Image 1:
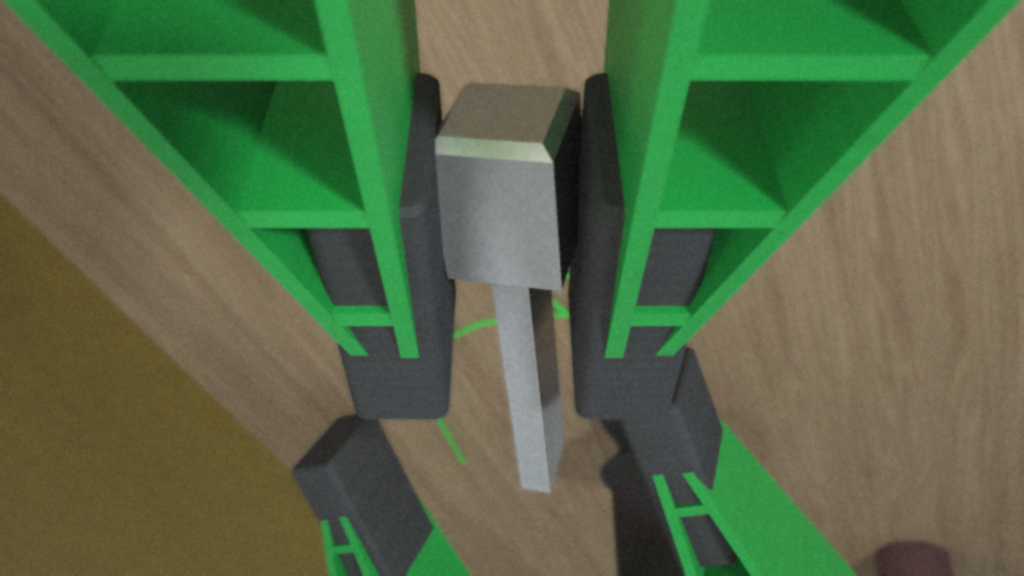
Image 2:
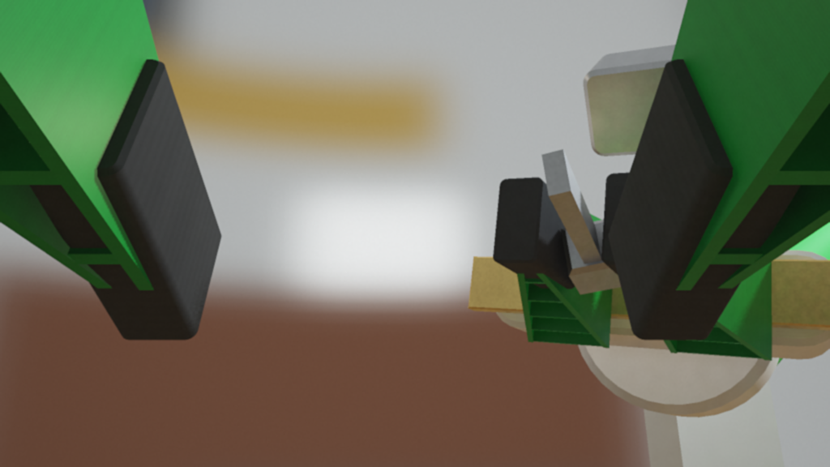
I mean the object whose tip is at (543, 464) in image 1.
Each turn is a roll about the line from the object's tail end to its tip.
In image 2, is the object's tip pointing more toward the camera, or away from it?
Toward
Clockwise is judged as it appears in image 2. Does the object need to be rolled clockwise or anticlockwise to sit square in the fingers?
Clockwise
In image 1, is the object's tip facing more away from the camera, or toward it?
Away
